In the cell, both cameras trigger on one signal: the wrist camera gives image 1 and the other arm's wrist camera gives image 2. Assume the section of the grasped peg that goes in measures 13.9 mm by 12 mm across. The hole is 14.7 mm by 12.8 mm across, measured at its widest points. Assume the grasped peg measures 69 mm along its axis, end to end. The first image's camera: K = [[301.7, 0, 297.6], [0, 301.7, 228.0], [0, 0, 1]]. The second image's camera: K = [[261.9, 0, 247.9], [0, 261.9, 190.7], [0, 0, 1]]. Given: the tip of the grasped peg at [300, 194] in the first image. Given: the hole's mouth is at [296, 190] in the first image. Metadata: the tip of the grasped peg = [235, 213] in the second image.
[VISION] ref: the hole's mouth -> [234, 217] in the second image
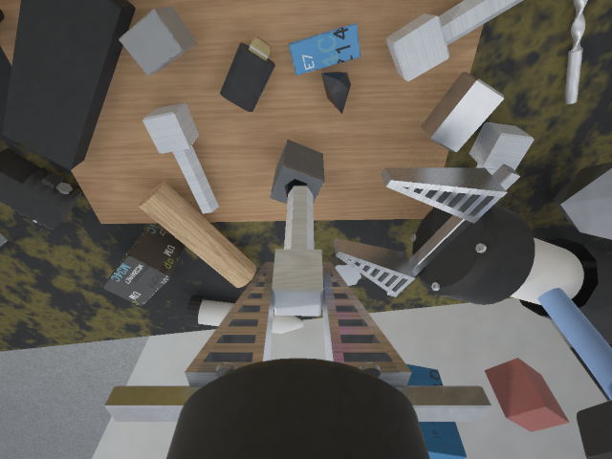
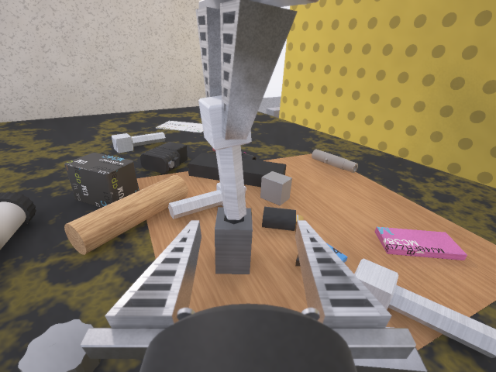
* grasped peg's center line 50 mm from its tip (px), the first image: [298, 266]
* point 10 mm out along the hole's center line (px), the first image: [295, 199]
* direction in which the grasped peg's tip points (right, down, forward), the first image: [0.02, -0.71, 0.70]
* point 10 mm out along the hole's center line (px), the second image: [234, 204]
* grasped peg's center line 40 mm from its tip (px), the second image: [228, 154]
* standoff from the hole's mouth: 4 mm
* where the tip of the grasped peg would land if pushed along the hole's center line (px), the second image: [235, 219]
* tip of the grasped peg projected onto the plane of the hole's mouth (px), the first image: [300, 190]
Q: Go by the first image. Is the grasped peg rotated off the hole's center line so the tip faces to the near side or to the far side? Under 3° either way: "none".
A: near side
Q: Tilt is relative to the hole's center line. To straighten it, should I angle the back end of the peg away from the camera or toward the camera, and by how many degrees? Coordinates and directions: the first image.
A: Toward the camera, 7 degrees
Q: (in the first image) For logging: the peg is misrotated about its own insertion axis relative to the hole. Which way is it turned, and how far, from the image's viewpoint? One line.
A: counterclockwise 22 degrees
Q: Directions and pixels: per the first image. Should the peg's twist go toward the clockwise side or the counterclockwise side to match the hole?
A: clockwise
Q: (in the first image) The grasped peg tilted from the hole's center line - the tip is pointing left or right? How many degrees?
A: left, 1°
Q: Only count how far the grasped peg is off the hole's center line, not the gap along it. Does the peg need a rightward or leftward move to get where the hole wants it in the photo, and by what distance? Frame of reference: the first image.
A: Leftward, 2 mm
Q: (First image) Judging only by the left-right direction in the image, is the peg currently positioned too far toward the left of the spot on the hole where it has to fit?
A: No
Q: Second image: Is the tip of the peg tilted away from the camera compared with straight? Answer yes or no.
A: yes
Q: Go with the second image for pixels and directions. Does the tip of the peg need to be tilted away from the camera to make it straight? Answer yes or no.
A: no
